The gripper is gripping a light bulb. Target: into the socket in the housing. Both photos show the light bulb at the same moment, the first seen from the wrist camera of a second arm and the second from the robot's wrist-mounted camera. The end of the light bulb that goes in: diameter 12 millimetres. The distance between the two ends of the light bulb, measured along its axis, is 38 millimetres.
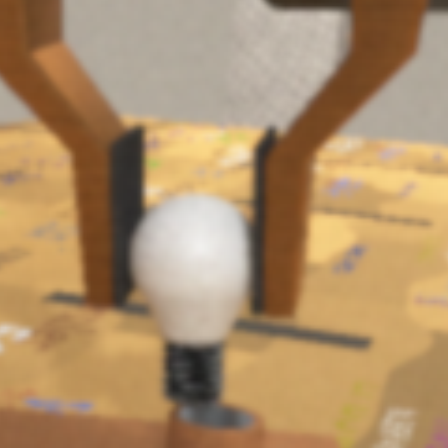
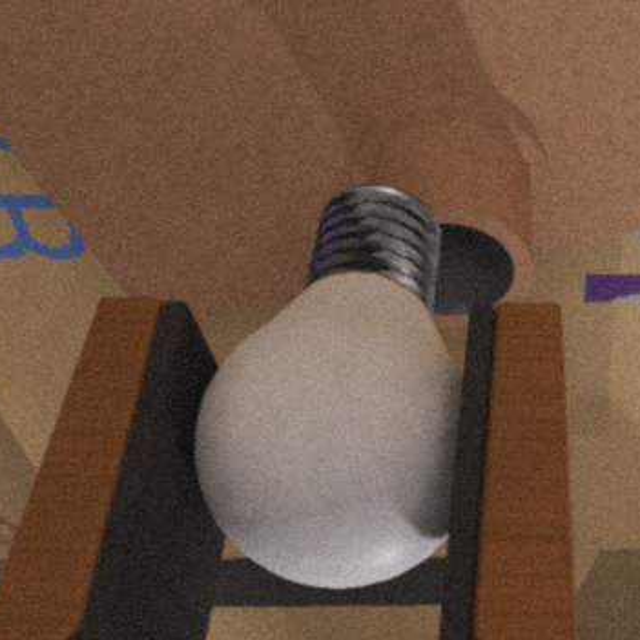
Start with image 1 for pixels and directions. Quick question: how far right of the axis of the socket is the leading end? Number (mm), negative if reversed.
-4.6
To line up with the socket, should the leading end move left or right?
Right
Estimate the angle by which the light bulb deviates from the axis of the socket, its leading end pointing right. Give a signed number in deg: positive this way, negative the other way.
3.9
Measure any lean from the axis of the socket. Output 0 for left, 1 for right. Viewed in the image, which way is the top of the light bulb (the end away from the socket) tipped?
0
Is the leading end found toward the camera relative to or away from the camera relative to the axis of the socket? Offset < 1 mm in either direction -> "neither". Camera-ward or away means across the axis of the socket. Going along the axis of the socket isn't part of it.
Away
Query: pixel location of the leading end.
(192, 397)
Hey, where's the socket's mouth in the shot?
(217, 416)
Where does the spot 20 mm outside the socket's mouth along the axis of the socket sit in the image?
(227, 307)
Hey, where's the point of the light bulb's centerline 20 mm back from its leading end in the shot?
(194, 292)
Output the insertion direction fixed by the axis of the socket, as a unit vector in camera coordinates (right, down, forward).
[-0.07, 0.98, 0.17]
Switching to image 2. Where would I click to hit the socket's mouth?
(449, 271)
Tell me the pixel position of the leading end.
(381, 226)
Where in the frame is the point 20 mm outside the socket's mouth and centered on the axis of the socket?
(443, 429)
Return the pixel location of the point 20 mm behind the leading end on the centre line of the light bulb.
(352, 388)
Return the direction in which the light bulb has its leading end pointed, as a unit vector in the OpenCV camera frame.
[0.02, -0.80, 0.59]
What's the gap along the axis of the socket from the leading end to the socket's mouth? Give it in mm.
0.5 mm
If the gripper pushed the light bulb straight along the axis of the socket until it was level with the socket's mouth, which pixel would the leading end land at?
(382, 223)
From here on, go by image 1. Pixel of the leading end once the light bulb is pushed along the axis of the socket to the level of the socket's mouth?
(192, 400)
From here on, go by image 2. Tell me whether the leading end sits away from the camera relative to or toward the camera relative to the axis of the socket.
Toward
